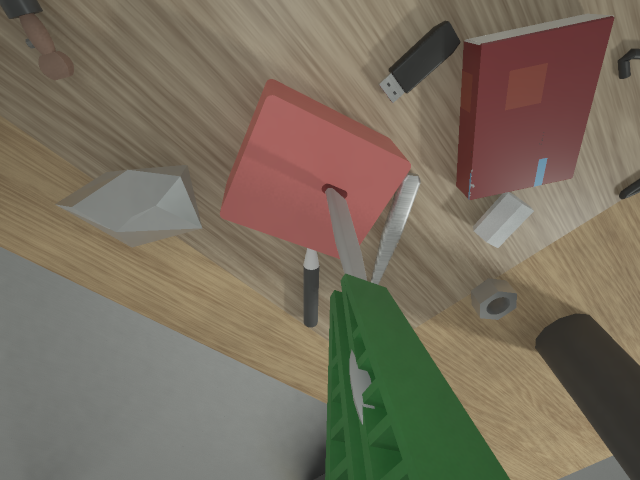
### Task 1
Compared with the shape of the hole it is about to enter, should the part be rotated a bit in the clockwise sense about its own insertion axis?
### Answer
No

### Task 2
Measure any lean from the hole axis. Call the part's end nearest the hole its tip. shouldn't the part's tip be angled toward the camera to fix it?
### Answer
yes

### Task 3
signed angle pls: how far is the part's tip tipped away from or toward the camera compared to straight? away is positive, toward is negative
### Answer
+2°

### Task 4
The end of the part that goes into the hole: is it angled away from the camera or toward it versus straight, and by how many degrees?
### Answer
Away from the camera, 2°

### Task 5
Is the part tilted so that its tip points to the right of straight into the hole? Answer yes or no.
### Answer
yes

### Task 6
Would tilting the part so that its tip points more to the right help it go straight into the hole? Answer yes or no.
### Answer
no

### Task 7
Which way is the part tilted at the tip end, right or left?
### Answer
Right

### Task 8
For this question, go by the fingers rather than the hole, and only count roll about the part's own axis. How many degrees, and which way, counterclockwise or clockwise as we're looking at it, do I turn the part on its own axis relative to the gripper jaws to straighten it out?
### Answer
18 degrees counterclockwise
